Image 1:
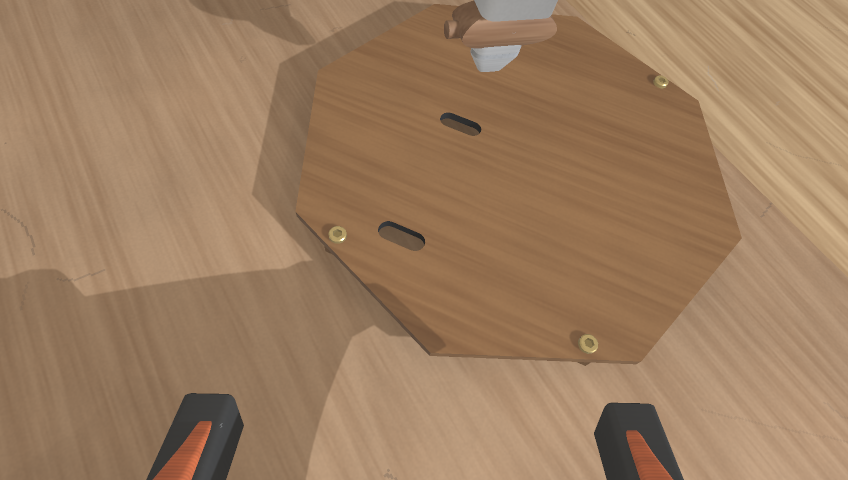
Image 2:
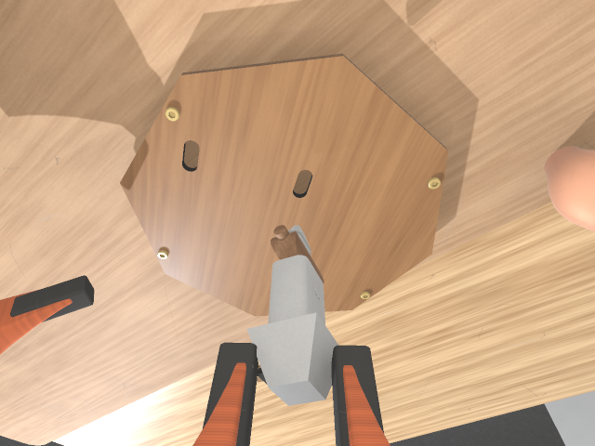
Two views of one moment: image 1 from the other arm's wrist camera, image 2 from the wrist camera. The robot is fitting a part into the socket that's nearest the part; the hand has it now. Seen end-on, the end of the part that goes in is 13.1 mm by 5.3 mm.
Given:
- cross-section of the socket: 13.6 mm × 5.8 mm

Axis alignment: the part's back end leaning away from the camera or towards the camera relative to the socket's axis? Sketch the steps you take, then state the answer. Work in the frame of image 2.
Leading end at (298, 231)
50 mm back along its center line: (297, 366)
If it were straight, that would be at (296, 360)
The difference has a component of 7.0 px away from the camera
At about 2.13 px/mm, that's 7.0 / 2.13 = 3.3 mm
Its back end leans asin(3.3 / 50) = 4° that way, so its leading end points towards the camera
Answer: away

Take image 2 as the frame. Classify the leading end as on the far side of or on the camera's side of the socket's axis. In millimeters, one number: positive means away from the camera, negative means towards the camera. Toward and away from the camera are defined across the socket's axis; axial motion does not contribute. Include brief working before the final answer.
Image 2: leading end at (298, 231), socket at (302, 184)
Image 1: leading end at (489, 67), socket at (460, 124)
Let g be the gap along the axis, d the offset away from image 2's camera, and s the offset to the right in image 2
s ≈ -1.2 mm
In image 2 it looks 16.8 mm out along the axis: 0.54 g + 0.84 d + 0.01 s = 16.8
In image 1 it looks 4.1 mm across the axis (right is positive): 1.0 d - 0.07 s = 4.1
Solving: g = 24.9 mm, d = 4.0 mm
Answer: +4.0

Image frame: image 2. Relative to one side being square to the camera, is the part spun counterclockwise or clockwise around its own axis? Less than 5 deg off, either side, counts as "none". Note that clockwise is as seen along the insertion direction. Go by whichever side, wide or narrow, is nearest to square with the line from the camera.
counterclockwise

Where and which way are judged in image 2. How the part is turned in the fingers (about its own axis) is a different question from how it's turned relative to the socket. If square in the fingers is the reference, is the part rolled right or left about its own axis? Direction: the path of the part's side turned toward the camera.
left

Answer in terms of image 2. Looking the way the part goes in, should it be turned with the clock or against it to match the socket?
With it
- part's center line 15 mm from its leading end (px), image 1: (505, 20)
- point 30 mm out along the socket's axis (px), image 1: (478, 47)
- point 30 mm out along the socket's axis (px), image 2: (302, 232)
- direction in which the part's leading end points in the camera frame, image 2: [0.01, -0.68, 0.73]
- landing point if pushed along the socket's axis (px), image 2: (299, 192)
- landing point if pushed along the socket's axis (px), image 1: (472, 129)

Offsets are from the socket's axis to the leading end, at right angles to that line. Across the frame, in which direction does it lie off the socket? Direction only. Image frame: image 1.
right
